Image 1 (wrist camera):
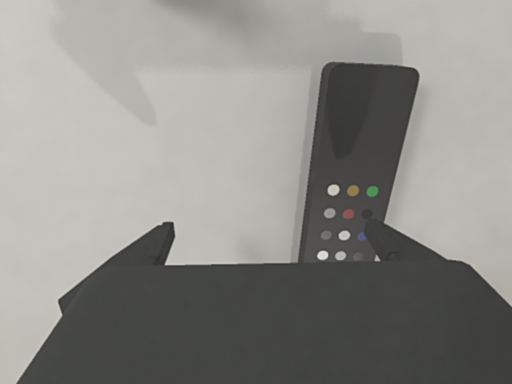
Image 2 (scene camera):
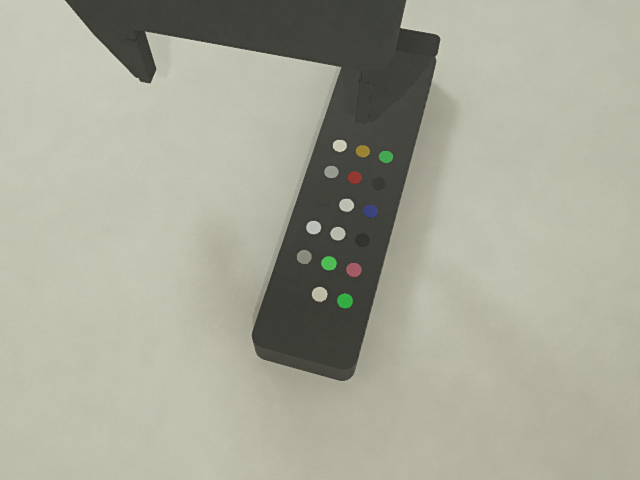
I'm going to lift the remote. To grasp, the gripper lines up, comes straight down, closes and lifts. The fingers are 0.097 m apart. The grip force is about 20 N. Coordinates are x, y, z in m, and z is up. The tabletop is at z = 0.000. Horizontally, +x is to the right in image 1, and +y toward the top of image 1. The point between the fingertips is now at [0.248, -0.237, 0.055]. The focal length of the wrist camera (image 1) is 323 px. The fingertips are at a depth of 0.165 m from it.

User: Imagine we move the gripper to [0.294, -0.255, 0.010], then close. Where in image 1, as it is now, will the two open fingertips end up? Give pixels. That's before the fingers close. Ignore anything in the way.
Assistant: [260, 216] and [405, 214]

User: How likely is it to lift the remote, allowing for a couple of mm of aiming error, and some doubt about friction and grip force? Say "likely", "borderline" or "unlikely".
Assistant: likely

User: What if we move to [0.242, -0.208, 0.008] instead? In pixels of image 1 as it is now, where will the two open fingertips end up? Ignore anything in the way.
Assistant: [174, 147] and [334, 145]

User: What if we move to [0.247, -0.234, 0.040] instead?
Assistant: [176, 211] and [353, 208]

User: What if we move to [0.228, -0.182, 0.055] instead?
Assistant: [114, 122] and [335, 120]

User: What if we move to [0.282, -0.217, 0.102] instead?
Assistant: [236, 250] and [507, 245]

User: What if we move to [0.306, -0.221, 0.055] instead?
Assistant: [288, 200] and [483, 197]

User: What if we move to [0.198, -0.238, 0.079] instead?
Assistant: [47, 260] and [268, 256]

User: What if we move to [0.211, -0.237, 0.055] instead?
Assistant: [99, 230] and [291, 226]
